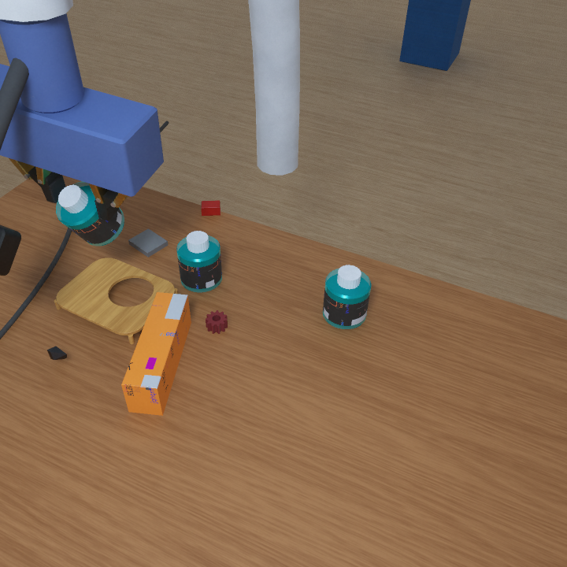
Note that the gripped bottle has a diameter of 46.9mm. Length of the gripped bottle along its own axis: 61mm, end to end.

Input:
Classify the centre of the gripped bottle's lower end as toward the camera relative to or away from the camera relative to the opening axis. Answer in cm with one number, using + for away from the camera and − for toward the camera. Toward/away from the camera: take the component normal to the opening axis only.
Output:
1.94
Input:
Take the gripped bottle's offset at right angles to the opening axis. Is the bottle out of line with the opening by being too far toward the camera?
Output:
No
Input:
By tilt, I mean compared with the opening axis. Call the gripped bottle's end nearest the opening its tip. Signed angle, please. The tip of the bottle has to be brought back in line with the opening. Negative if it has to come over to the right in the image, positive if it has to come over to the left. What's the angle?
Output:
23°
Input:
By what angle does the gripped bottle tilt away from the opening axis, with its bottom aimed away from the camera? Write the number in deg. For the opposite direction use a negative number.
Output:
19
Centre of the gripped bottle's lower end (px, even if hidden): [104, 225]
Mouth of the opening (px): [131, 290]
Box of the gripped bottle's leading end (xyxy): [85, 206, 123, 245]
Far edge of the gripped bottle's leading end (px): [98, 209]
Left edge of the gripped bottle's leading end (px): [85, 234]
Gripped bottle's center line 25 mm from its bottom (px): [90, 214]
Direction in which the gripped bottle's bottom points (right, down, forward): [0.25, 0.36, 0.90]
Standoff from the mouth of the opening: 7.68 cm
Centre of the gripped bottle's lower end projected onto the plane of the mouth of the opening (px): [117, 281]
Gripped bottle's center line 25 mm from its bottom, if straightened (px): [99, 205]
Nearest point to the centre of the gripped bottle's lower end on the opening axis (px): [118, 234]
